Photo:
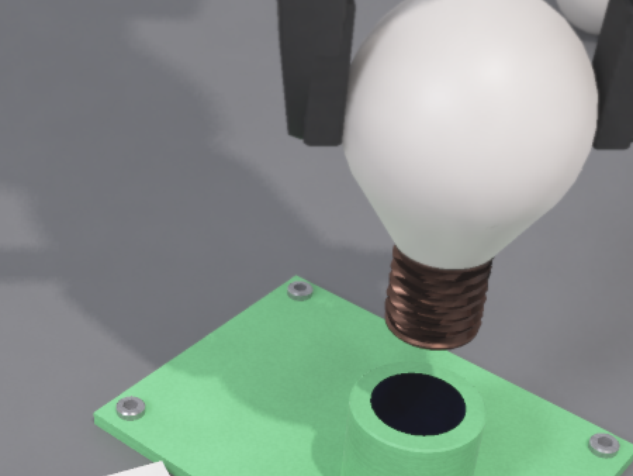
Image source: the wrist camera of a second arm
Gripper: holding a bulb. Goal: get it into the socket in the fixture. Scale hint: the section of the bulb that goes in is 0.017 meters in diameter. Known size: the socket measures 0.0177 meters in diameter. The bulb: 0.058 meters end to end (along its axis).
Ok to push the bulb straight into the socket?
Yes. It's lined up and straight, so push it straight in.

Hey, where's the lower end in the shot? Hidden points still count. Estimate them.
[431, 323]

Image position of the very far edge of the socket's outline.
[423, 373]

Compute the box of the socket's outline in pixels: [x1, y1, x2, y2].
[370, 372, 466, 436]

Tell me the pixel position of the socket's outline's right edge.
[466, 411]

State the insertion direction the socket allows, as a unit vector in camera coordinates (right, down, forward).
[-0.03, 0.75, 0.66]

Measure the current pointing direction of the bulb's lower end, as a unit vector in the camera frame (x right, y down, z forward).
[-0.04, 0.75, 0.66]

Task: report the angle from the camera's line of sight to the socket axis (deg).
50°

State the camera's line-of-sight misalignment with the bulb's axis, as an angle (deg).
54°

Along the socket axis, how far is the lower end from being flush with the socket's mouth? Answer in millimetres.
18.3 mm

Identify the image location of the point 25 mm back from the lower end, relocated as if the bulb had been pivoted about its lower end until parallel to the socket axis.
[452, 197]

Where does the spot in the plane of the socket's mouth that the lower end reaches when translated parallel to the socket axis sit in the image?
[417, 402]

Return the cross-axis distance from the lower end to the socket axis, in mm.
0.3 mm
